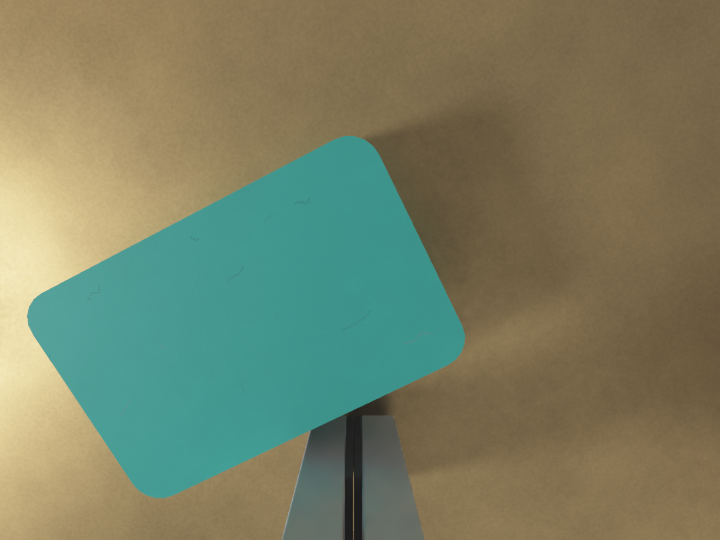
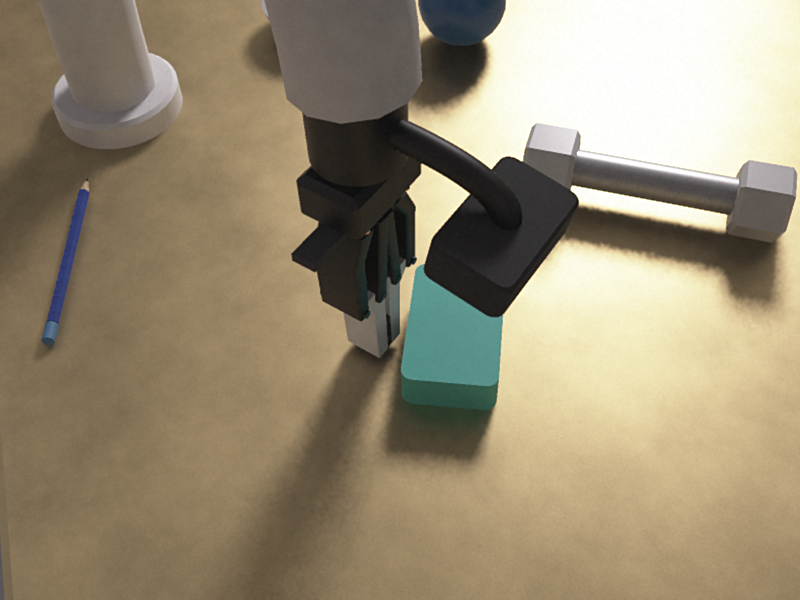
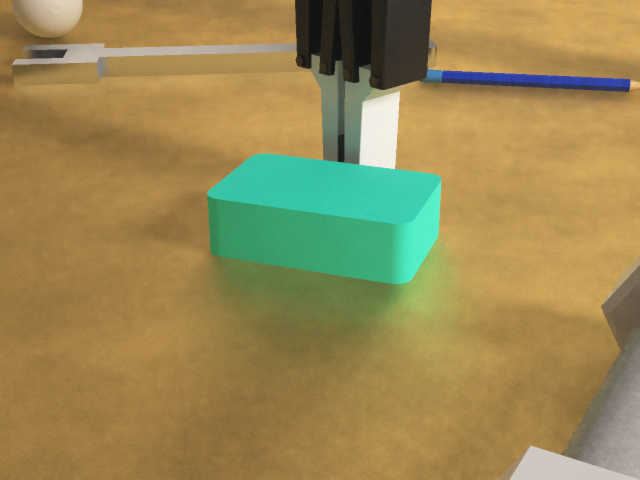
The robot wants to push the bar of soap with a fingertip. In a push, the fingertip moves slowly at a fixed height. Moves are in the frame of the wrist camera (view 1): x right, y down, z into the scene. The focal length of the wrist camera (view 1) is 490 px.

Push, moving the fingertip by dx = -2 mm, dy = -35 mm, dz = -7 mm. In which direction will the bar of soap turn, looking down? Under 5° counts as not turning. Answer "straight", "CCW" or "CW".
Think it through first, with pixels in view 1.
The push goes from (353, 454) to (344, 327).
In view 1, it goes mostly up.
The center of mass is at (258, 314). Projected to the push's height, it's at (264, 306).
The push's line passes right of the center of mass.
Pushing up, right of the center of mass, turns it counterclockwise.
Answer: CCW
